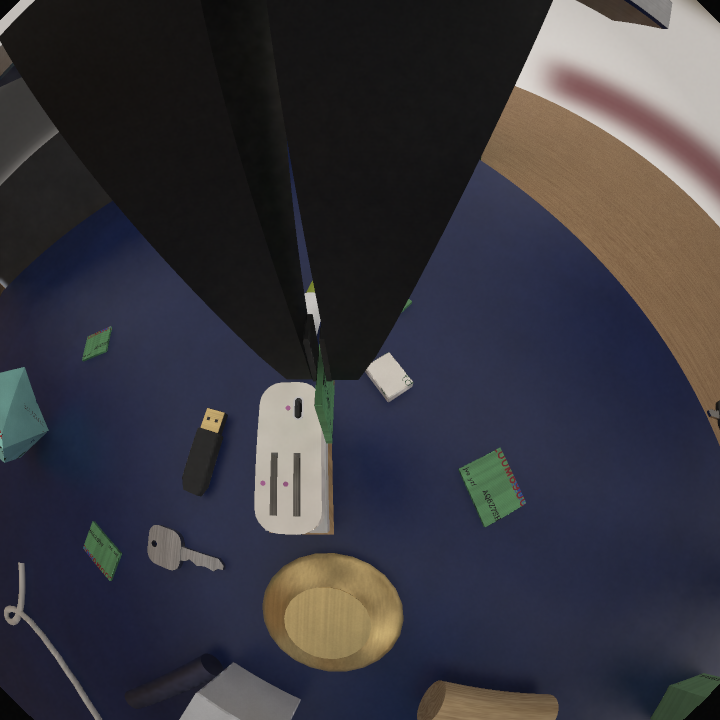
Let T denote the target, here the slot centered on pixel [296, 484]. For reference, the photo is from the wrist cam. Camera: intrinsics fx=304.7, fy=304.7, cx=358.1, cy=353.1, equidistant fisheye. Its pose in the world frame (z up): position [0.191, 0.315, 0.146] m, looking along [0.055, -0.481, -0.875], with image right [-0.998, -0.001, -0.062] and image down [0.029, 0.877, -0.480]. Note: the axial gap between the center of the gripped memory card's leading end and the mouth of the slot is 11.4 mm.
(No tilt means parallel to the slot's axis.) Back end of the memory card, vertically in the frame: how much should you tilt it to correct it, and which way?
5°, down

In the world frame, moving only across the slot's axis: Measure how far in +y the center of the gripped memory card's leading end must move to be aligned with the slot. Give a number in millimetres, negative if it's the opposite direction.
25.8

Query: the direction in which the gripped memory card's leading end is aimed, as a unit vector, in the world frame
[0.06, 0.09, -0.99]

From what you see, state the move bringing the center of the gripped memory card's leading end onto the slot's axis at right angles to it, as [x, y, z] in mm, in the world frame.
[12.7, 25.8, 1.2]

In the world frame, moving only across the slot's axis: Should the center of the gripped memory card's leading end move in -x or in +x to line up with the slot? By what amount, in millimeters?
+x, 12.7 mm

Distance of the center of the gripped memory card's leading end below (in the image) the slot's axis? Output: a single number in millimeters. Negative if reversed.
-25.8

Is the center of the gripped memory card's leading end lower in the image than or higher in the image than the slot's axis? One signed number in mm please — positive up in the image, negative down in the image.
25.8

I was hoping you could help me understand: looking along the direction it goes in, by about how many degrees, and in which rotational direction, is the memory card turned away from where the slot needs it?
2° clockwise

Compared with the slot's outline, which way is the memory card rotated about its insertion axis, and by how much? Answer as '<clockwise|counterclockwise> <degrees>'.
clockwise 2

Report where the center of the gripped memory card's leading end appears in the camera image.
(330, 411)

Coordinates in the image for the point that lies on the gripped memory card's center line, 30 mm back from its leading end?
(321, 368)

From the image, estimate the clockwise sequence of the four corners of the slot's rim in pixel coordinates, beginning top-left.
(293, 452), (300, 452), (300, 516), (293, 516)

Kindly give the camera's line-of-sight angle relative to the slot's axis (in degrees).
11°

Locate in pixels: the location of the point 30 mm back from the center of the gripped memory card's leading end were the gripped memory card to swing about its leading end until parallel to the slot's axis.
(324, 377)
